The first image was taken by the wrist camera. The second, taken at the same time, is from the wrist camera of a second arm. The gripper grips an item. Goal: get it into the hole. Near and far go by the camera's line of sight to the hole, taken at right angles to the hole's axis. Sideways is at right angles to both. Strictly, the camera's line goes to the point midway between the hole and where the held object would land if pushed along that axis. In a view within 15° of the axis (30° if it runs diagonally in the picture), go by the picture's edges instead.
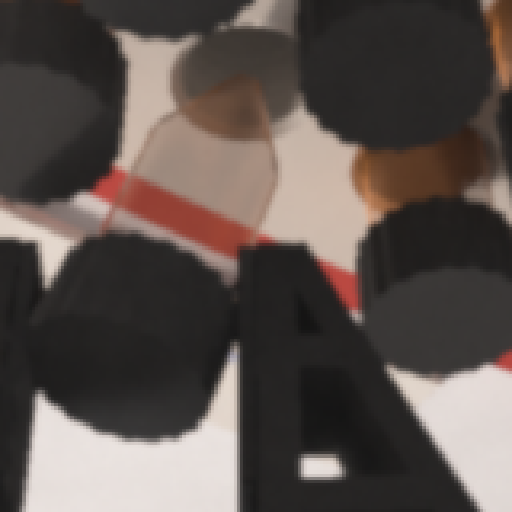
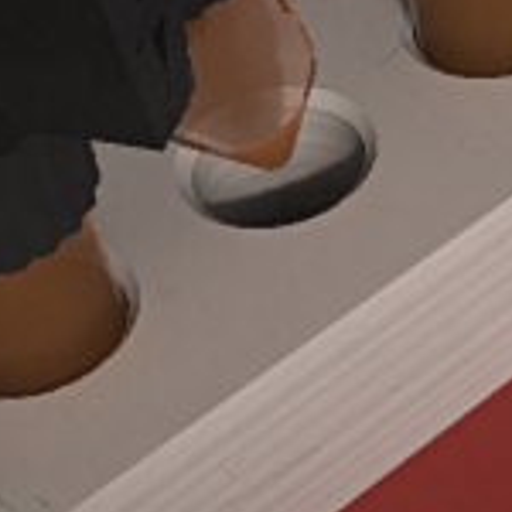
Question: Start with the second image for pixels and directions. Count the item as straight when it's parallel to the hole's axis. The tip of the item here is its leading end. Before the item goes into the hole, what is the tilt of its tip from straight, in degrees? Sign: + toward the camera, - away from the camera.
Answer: -14°

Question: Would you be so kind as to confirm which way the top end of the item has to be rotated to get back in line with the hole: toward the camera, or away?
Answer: Away
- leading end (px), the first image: x=245, y=86
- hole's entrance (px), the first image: x=247, y=83
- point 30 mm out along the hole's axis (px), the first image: x=248, y=299
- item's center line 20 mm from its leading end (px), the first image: x=186, y=218
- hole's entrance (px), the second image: x=276, y=155
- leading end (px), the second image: x=272, y=152
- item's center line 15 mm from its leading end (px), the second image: x=215, y=53
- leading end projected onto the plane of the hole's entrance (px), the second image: x=273, y=157
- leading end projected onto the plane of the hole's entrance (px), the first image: x=245, y=82
